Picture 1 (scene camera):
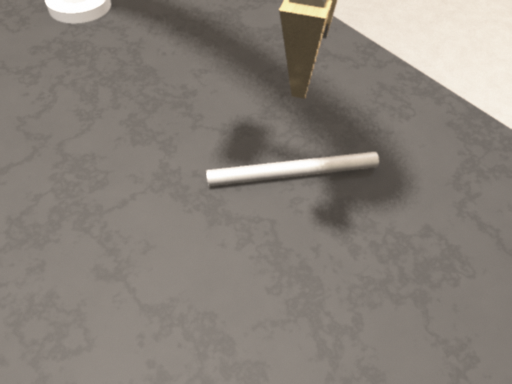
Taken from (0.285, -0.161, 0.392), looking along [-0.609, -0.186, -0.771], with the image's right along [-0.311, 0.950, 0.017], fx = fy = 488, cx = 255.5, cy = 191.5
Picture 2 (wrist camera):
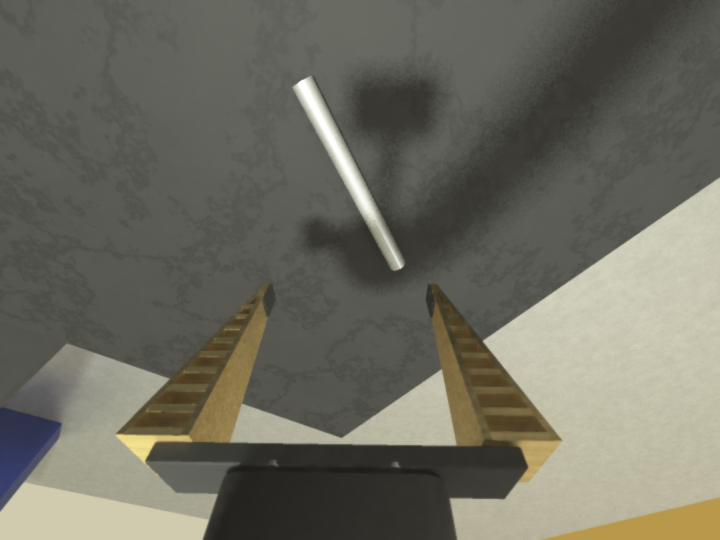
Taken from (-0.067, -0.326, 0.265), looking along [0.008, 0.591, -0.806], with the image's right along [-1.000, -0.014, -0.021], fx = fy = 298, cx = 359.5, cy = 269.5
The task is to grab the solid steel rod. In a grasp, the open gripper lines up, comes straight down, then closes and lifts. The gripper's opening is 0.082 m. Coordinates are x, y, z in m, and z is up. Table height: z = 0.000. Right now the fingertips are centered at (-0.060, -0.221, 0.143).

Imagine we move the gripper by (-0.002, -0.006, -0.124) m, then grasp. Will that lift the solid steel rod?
No

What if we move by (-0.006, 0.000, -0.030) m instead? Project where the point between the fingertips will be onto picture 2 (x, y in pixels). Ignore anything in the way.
(362, 259)

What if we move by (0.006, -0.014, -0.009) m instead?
(339, 260)

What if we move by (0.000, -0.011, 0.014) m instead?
(348, 292)

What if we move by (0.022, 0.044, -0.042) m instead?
(323, 298)
